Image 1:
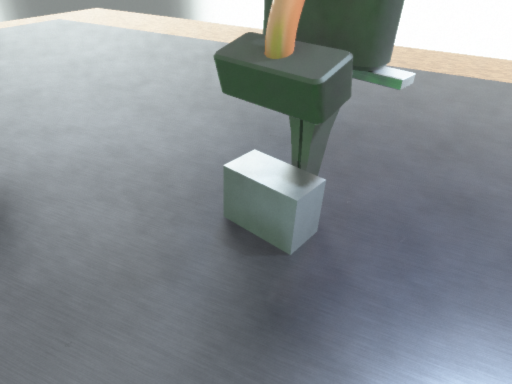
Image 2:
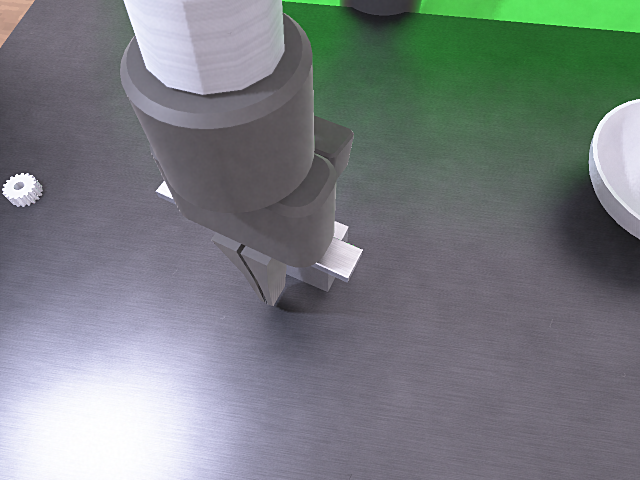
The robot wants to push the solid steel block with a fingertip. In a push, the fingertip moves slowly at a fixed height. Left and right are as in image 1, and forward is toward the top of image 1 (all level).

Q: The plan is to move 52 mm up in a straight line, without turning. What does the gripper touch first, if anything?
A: Nothing
